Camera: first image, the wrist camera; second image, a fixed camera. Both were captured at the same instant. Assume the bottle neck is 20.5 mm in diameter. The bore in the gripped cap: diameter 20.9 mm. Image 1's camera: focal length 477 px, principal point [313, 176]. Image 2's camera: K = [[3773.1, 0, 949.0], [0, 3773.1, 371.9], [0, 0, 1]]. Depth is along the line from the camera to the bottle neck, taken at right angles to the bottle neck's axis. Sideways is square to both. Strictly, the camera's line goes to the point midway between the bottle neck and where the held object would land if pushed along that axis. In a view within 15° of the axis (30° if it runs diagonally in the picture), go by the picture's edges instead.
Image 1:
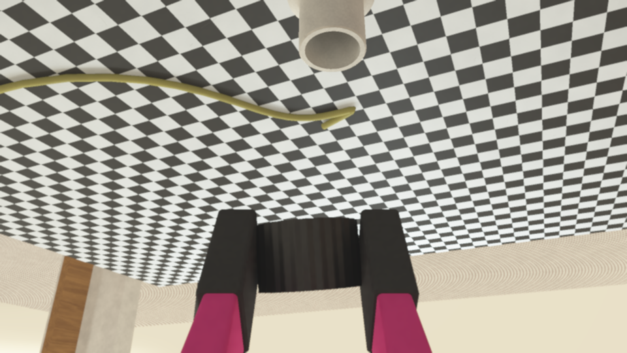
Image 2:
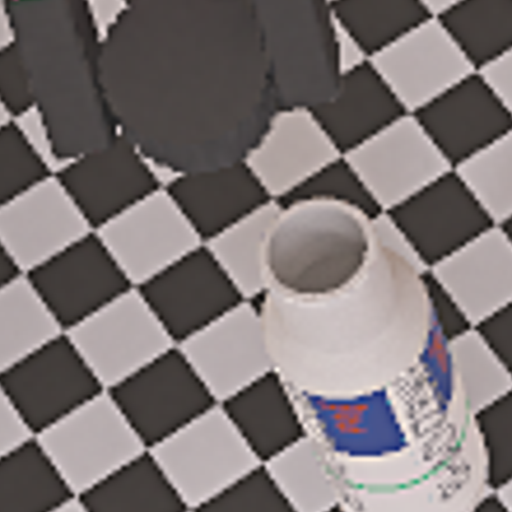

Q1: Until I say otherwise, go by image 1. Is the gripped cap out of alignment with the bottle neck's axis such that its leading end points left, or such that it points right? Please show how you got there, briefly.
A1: Leading end at [306, 223]
10 mm back along its center line: [309, 264]
If it were straight, that would be at [306, 262]
The difference has a component of 2.5 px right
At about 4.08 px/mm, that's 2.5 / 4.08 = 0.6 mm
Its rear end leans asin(0.6 / 10) = 3° that way, so its leading end points left
Final answer: Left
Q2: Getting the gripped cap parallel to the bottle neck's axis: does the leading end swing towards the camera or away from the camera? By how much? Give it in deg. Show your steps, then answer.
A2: If it were straight, the gripped cap would be seen about 69° from end-on
It's seen about 84° from end-on
Its rear end leans 84 - 69 = 15° away from the camera, so its leading end points towards the camera
Final answer: Away, 15°
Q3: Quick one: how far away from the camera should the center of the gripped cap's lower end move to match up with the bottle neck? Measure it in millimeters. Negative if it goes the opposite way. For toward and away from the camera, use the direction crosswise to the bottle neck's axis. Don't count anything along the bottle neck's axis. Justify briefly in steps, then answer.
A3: Image 1: leading end at [306, 223], bottle neck at [332, 51]
Image 2: leading end at [197, 94], bottle neck at [317, 250]
Let g be the gap along the axis, d the offset away from image 1's camera, and s the offset to the right in image 1
s ≈ -7.6 mm
In image 1 it looks 41.7 mm out along the axis: 0.75 g + 0.66 d + 0.02 s = 41.7
In image 2 it looks 29.1 mm out along the axis: 0.51 g - 0.84 d - 0.16 s = 29.1
Solving: g = 55.4 mm, d = 0.4 mm
Final answer: -0.4
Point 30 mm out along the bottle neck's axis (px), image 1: [334, 136]
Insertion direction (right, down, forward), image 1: [0.00, -0.89, 0.45]
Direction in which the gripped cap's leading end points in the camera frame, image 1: [-0.07, -0.98, 0.20]
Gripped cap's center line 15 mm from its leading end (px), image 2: [184, 65]
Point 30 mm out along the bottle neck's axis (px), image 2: [279, 161]
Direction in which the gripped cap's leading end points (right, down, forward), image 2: [-0.07, 0.21, 0.97]
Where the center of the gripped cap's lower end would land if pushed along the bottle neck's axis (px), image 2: [273, 263]
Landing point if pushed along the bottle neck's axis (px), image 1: [307, 52]
